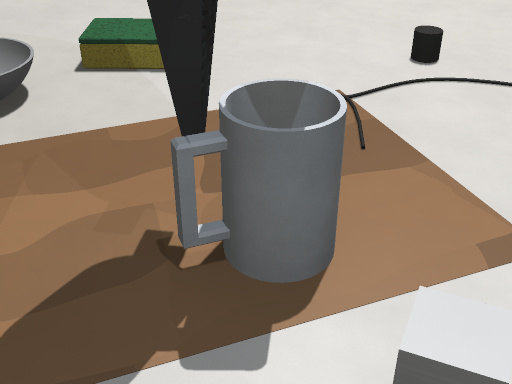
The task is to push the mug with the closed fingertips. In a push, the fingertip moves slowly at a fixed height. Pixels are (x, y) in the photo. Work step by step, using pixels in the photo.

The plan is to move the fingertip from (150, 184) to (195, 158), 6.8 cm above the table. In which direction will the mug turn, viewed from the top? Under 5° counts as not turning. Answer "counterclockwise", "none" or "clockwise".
Center of mass: (270, 190)
Looking along the push, its line passes 2.9 cm left of the center of mass.
Pushing on the left turns it clockwise.
Answer: clockwise
